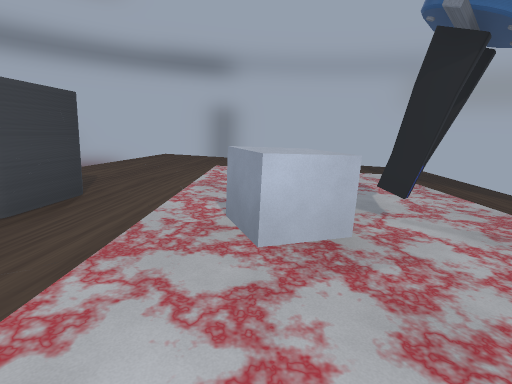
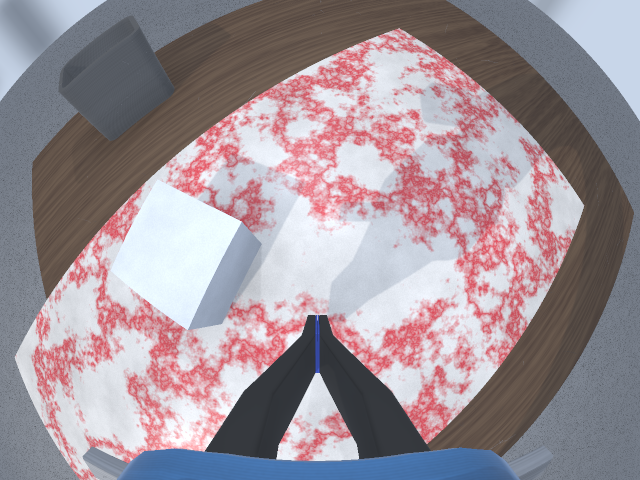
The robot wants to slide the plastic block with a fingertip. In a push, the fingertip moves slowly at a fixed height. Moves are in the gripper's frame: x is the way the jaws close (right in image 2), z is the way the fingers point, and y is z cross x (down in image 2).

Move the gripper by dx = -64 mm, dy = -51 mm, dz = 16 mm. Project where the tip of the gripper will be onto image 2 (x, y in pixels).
(216, 242)

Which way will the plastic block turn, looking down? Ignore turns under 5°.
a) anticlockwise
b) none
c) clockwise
a

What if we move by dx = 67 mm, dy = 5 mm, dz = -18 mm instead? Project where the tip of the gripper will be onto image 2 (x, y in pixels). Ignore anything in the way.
(437, 346)

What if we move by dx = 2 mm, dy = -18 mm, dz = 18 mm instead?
(320, 296)

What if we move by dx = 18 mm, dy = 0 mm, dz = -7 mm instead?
(350, 337)

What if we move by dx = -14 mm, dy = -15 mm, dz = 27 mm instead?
(296, 296)

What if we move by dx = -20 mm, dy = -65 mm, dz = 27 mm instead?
(286, 220)
